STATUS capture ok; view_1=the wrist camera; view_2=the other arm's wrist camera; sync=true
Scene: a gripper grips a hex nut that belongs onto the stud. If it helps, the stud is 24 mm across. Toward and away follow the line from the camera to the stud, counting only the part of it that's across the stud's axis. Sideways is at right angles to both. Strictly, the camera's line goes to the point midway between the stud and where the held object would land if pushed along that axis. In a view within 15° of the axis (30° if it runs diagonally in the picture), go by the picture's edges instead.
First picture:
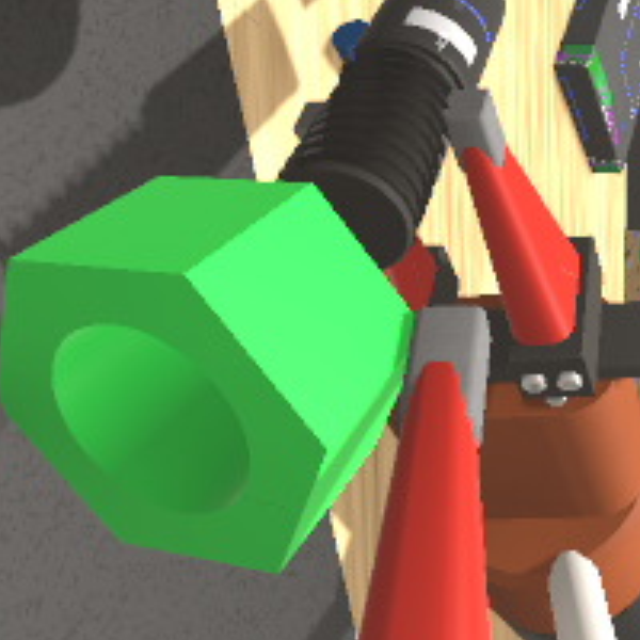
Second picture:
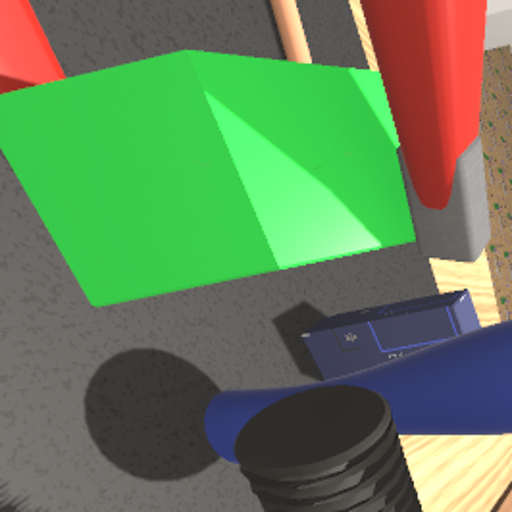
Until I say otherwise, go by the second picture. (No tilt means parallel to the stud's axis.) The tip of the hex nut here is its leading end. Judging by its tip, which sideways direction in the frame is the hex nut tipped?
Right
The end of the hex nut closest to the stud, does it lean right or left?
It leans right.
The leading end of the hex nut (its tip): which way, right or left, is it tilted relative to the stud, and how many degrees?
Right, 2°
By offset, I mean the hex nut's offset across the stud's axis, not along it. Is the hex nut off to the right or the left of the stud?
It's off to the right.
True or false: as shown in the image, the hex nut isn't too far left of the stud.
True
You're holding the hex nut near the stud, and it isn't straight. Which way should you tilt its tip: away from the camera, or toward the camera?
away
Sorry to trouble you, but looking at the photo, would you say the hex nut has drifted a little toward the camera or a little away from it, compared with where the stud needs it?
away
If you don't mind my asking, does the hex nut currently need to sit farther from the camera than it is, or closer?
closer
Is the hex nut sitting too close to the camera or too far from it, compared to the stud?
Too far
